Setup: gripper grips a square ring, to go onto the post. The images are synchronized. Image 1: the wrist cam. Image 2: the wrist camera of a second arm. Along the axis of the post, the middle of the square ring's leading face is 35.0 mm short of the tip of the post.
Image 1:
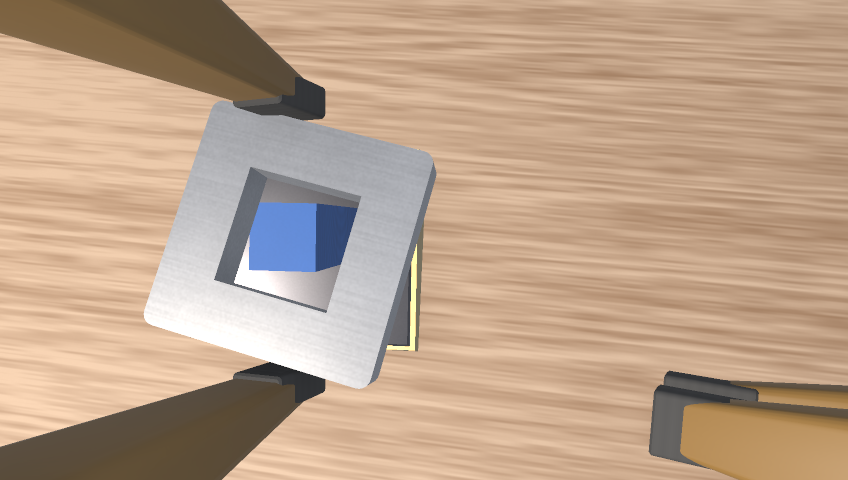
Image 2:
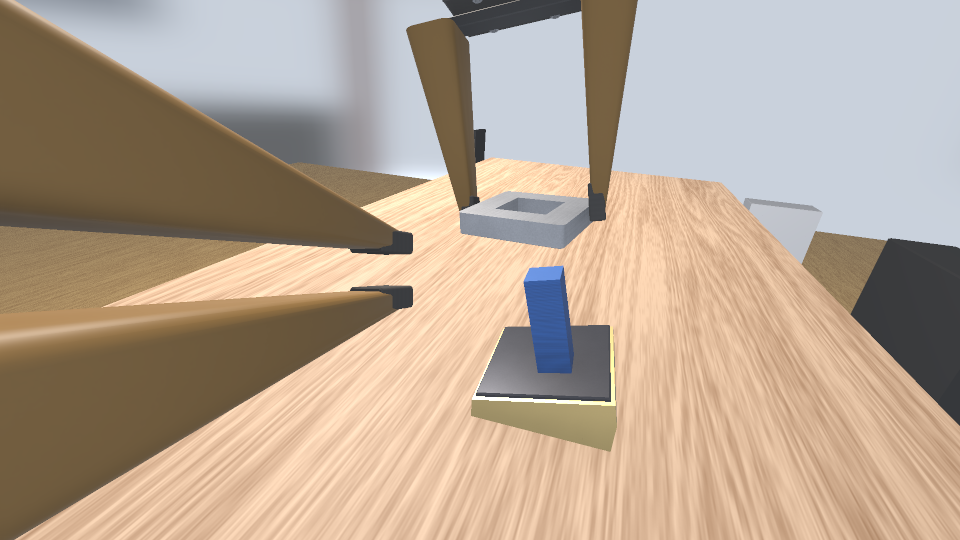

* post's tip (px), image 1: [282, 237]
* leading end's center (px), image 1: [302, 244]
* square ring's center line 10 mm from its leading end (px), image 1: [289, 238]
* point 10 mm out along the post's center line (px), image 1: [270, 237]
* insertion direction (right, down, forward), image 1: [0.10, -0.03, 0.99]
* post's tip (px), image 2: [543, 273]
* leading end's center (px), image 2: [530, 225]
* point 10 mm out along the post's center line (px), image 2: [541, 257]
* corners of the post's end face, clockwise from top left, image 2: [529, 267], [563, 265], [560, 279], [523, 281]
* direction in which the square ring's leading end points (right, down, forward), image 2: [0.03, 0.92, 0.39]
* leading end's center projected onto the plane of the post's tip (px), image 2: [538, 285]
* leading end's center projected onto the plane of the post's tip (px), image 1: [336, 240]
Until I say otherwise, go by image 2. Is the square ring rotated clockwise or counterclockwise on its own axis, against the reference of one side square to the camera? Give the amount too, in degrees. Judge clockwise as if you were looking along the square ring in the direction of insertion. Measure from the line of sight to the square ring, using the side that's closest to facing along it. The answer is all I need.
23 degrees clockwise
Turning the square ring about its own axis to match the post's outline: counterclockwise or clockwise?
counterclockwise
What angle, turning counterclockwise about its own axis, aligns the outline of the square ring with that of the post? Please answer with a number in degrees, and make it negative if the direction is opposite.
14
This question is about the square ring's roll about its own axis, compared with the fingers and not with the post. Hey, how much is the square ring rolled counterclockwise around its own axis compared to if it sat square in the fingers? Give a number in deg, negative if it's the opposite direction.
-15
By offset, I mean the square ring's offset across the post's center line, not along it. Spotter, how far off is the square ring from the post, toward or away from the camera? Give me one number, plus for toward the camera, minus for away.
+17 mm
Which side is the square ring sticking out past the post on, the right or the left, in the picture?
left
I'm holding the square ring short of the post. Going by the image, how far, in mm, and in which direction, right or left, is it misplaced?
4 mm, left
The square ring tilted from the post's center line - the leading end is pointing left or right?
left
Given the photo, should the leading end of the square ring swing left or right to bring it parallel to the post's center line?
right
